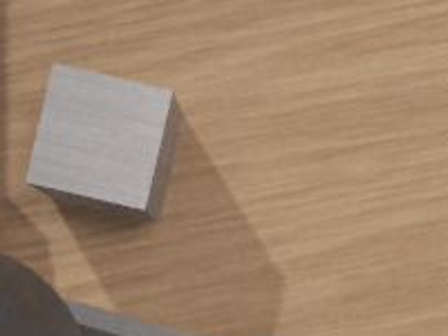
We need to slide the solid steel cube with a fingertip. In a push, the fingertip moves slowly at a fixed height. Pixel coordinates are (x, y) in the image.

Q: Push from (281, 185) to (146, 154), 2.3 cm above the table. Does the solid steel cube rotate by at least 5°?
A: No.

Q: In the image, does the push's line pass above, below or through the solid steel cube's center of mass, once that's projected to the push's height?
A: Through it

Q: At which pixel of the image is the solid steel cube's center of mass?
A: (108, 146)

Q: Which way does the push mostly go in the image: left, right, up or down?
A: left
